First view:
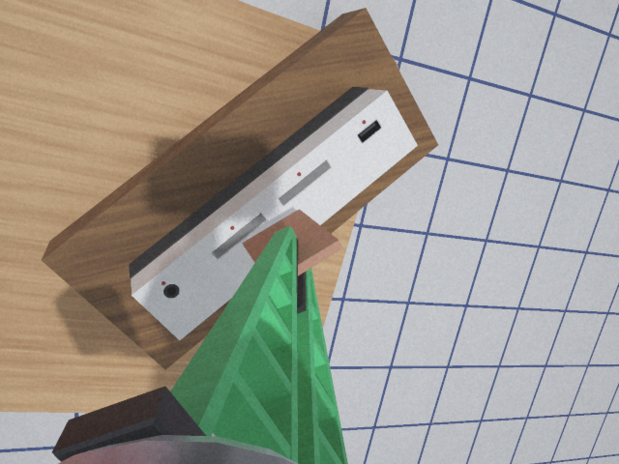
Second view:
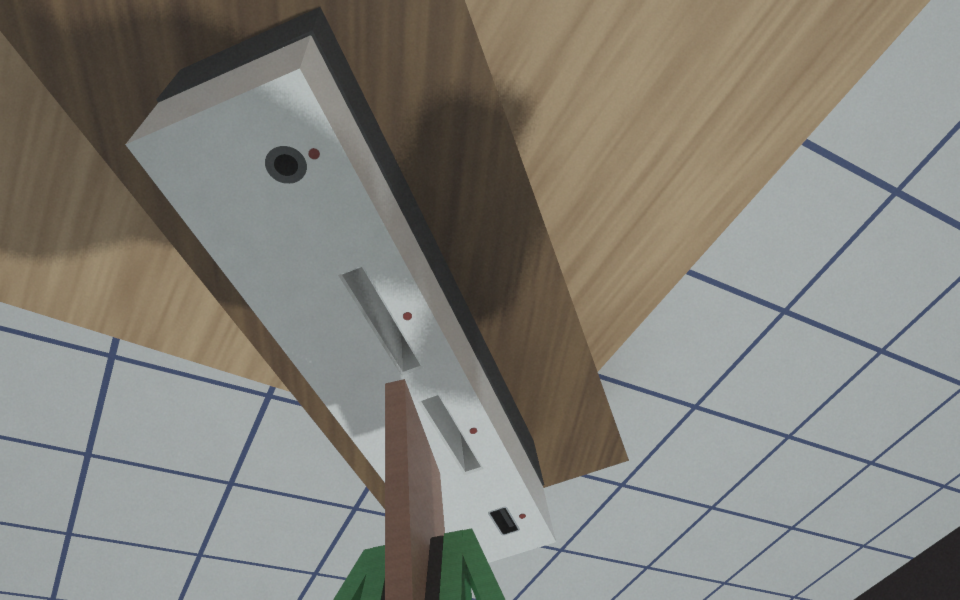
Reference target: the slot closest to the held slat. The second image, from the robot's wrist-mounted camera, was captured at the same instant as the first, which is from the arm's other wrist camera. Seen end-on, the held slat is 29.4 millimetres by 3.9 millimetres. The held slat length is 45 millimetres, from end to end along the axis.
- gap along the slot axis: 19 mm
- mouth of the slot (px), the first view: (239, 236)
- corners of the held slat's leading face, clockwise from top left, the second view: (384, 382), (404, 378), (440, 472), (422, 476)
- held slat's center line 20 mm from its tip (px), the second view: (418, 514)

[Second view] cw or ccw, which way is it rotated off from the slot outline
cw

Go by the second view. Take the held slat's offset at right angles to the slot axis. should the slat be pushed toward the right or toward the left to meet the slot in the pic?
toward the left

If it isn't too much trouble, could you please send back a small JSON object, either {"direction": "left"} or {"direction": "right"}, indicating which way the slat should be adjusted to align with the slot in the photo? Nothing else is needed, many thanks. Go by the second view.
{"direction": "left"}
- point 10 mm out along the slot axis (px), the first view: (244, 243)
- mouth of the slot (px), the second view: (383, 324)
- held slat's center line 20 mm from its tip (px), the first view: (286, 243)
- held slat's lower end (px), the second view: (414, 430)
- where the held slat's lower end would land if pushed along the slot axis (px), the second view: (411, 366)
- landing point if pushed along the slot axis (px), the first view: (261, 217)
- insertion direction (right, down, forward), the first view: [-0.34, -0.30, 0.89]

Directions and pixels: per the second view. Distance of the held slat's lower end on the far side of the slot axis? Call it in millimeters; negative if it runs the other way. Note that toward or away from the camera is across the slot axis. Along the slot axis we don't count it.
12

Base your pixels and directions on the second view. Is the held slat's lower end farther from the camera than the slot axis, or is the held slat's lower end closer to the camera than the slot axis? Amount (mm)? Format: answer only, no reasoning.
12 mm farther
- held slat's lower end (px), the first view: (272, 229)
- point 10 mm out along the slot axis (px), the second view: (383, 355)
